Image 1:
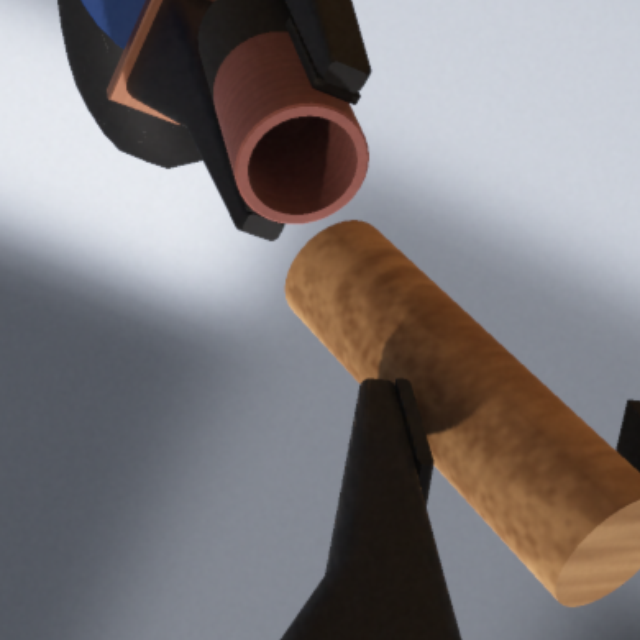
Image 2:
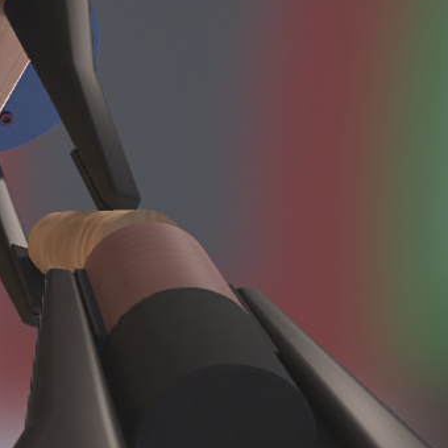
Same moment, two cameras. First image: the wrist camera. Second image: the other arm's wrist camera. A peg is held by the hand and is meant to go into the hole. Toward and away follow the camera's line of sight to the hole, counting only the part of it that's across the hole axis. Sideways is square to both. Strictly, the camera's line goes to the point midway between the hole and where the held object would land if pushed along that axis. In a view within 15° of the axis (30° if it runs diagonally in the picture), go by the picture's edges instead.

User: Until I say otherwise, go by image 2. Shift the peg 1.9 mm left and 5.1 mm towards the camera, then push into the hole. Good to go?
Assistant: No. Swing the peg's rear end 16.0° right and 13.1° towards the camera, pivoting on its leading end. Then make that move, and push it straight in.
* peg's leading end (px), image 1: (334, 270)
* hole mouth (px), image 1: (302, 166)
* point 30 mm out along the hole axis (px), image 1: (341, 268)
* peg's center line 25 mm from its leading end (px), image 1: (430, 366)
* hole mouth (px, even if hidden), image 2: (145, 283)
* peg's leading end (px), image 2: (143, 255)
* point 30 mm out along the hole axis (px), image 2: (117, 225)
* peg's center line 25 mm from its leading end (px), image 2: (105, 251)
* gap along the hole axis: 22.7 mm
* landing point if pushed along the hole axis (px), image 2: (167, 302)
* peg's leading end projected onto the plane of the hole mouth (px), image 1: (307, 194)
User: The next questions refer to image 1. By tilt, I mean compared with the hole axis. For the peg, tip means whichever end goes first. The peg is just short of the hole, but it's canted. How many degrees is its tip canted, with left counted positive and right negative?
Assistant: +18.2°
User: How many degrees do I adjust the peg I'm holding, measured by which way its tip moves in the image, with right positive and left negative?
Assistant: 18.2°
